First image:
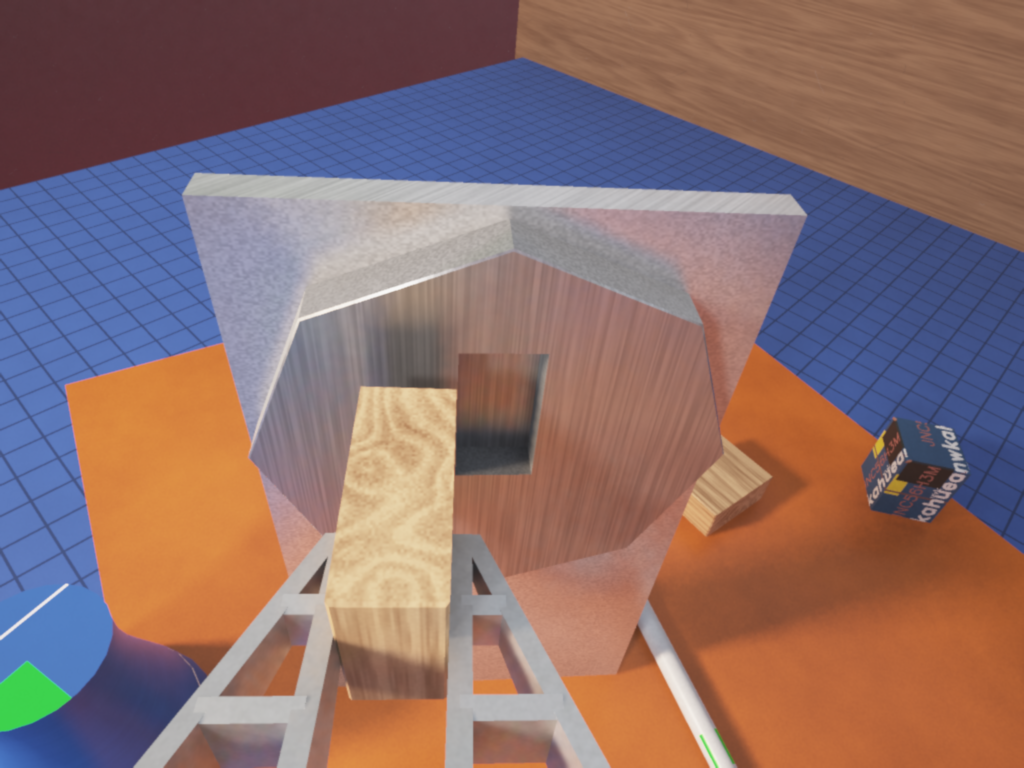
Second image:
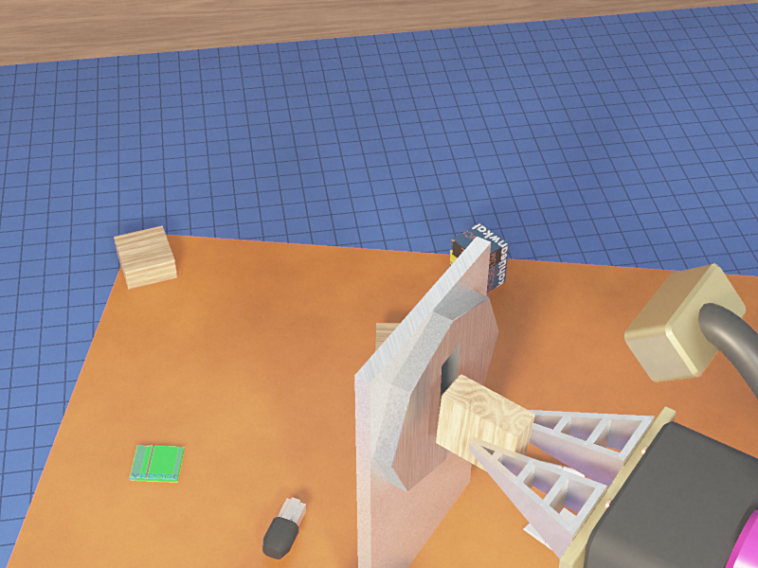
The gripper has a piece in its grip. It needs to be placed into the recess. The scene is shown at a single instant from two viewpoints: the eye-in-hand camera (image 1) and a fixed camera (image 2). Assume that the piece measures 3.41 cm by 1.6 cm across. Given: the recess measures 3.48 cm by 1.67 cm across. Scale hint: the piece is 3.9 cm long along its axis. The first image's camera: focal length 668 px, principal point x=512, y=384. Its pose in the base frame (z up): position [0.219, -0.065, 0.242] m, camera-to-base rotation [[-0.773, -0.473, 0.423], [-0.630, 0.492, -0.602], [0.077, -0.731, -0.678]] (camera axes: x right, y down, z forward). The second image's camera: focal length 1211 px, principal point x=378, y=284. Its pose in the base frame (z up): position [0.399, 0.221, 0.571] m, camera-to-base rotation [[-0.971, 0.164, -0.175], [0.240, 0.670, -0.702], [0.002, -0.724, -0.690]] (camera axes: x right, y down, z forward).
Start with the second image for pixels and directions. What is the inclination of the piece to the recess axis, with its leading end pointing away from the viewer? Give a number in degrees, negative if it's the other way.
-1
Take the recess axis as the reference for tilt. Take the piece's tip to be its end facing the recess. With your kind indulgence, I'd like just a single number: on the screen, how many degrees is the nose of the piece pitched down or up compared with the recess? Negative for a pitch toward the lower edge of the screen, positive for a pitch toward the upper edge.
+3°
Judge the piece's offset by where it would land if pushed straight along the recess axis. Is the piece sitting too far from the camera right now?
No
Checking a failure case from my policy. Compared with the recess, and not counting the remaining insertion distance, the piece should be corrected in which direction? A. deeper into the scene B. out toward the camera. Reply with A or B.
A
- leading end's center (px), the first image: x=411, y=449
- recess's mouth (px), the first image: x=498, y=419
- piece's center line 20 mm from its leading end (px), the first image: x=403, y=543
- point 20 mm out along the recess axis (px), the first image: x=505, y=500
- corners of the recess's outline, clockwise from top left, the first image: x=458, y=353, x=549, y=354, x=531, y=474, x=455, y=475
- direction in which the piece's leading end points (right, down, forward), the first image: [-0.04, -0.72, 0.70]
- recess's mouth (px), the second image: x=449, y=379
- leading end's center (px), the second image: x=447, y=408
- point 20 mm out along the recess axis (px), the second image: x=486, y=396
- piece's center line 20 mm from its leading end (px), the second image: x=484, y=429
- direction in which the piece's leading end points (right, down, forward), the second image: [-0.82, -0.43, 0.38]
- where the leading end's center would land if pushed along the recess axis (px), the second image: x=431, y=400
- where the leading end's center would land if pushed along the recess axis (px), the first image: x=413, y=415
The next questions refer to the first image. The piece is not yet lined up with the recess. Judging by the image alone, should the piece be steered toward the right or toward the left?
Toward the right
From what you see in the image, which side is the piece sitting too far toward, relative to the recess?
The left
